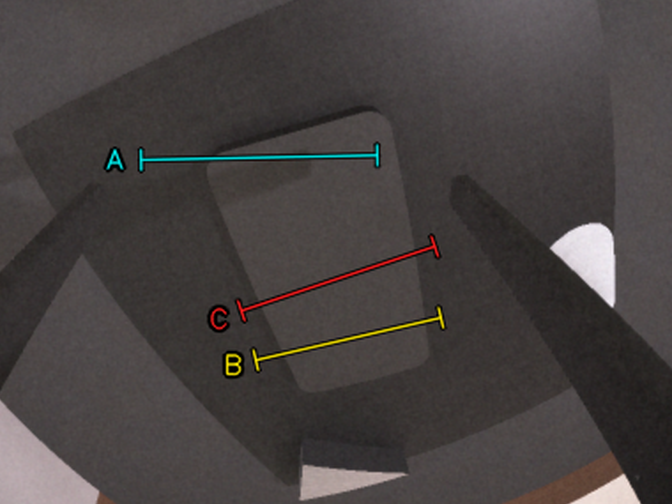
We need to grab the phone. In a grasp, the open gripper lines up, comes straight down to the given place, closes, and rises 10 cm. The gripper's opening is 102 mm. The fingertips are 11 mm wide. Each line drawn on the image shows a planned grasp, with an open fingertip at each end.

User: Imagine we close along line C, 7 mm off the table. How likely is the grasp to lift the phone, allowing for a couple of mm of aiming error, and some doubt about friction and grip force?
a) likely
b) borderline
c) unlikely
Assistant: a
